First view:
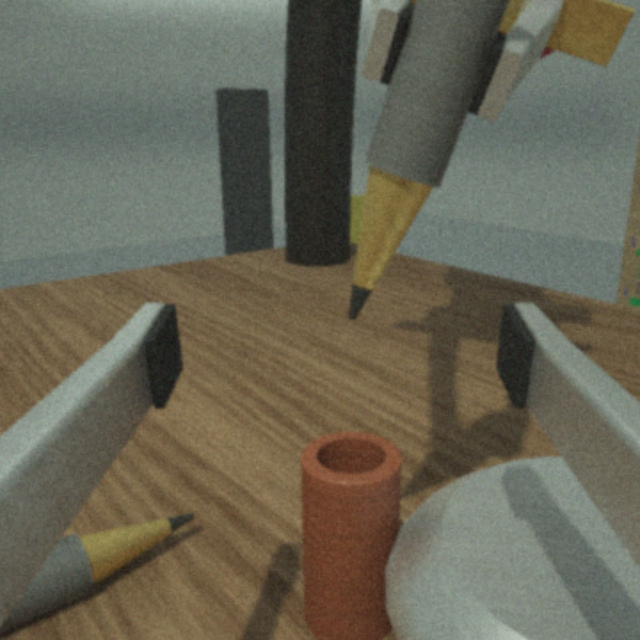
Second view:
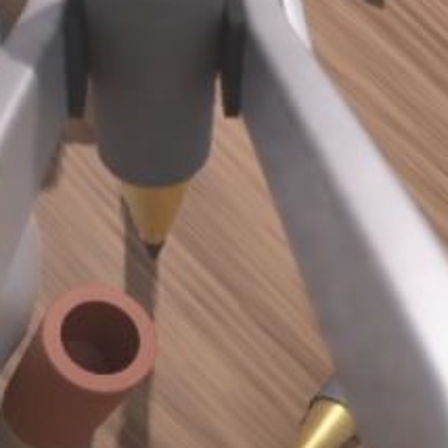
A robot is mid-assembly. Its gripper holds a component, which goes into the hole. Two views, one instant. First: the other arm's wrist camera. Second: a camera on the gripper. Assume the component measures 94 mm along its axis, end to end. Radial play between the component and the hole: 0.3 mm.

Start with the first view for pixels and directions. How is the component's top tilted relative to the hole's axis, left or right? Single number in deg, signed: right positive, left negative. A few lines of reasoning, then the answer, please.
Lower end at (351, 318)
50 mm back along its center line: (419, 124)
If it were straight, that would be at (352, 113)
The difference has a component of 66.7 px right
At about 4.34 px/mm, that's 66.7 / 4.34 = 15.4 mm
Its top leans asin(15.4 / 50) = 18° that way, so its lower end points left
Answer: 18

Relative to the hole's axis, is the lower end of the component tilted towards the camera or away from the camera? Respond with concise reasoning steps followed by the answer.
If it were straight, the component would be seen about 72° from end-on
It's seen about 71° from end-on
Its top leans 72 - 71 = 1° towards the camera, so its lower end points away from the camera
Answer: Away

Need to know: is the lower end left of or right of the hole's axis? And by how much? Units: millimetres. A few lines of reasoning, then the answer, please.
Lower end at (351, 318), hole at (351, 455)
Gap along the axis ≈ 40.2 mm
Pushed straight in, it lands at (350, 457)
Its miss has a component of 0.4 px left
Scale that way ≈ 3.61 px/mm
Offset = 0.4 / 3.61 = 0.1 mm
Answer: Left, 0.1 mm

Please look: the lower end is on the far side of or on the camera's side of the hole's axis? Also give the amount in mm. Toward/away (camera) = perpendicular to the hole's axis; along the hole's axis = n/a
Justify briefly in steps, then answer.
The first view: lower end at (351, 318), hole at (351, 455)
The second view: lower end at (153, 255), hole at (100, 337)
Let g be the gap along the axis, d the offset away from the first view's camera, and s the offset to the right in the first view
s ≈ -0.1 mm
In the first view it looks 34.2 mm out along the axis: 0.86 g + 0.5 d = 34.2
In the second view it looks 19.4 mm out along the axis: 0.46 g - 0.72 d - 0.52 s = 19.4
Solving: g = 40.4 mm, d = -1.1 mm
Answer: Camera's side, 1.1 mm
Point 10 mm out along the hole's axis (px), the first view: (351, 422)
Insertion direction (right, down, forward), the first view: [0.00, 0.95, 0.31]
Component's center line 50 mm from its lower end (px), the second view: (153, 95)
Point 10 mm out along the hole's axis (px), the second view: (112, 320)
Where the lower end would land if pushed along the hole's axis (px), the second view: (100, 332)
